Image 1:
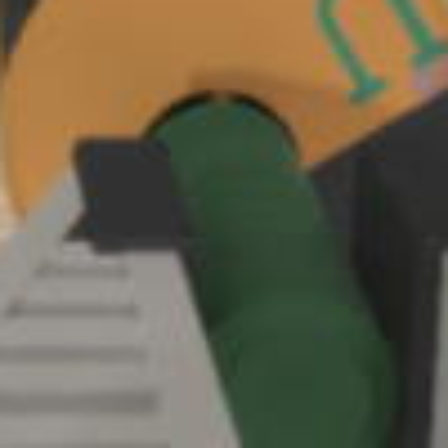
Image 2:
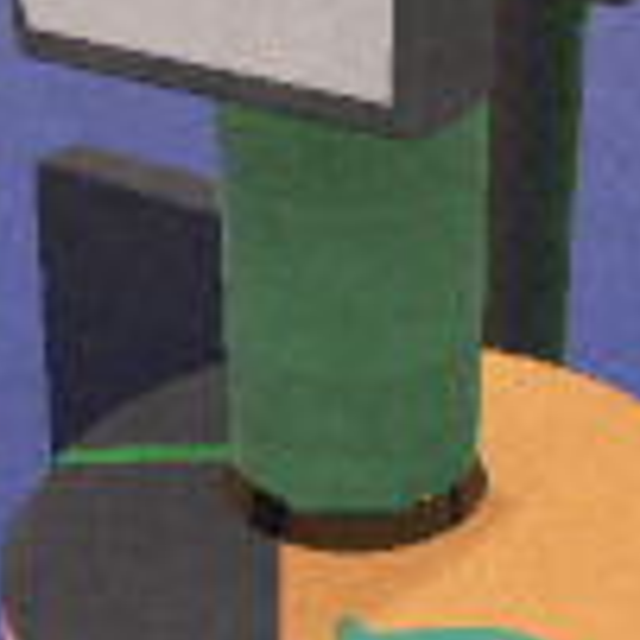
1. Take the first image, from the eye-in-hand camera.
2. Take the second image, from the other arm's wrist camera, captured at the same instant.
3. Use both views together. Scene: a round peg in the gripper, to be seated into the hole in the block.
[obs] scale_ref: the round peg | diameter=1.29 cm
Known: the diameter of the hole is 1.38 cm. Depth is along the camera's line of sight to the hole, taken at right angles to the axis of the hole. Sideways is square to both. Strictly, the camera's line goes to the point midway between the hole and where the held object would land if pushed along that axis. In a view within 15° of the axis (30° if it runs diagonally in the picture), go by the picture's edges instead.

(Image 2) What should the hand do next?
It's lined up and straight, so slide it straight in.

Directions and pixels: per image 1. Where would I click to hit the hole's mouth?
(216, 171)

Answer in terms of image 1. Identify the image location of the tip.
(216, 172)

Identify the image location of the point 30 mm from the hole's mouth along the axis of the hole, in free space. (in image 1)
(268, 309)

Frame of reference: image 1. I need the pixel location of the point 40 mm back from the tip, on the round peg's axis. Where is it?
(286, 372)

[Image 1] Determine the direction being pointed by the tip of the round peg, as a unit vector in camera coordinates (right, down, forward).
[0.01, -0.27, 0.96]

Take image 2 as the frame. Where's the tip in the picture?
(355, 475)

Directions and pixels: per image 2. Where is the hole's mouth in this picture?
(355, 478)

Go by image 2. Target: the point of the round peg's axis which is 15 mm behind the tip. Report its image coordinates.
(353, 212)

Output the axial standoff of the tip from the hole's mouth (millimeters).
0.2 mm

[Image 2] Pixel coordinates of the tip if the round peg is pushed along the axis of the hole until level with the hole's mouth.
(355, 478)

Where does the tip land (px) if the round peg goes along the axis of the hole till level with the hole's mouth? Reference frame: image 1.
(216, 171)

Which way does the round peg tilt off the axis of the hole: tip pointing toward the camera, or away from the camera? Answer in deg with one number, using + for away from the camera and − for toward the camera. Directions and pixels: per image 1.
0
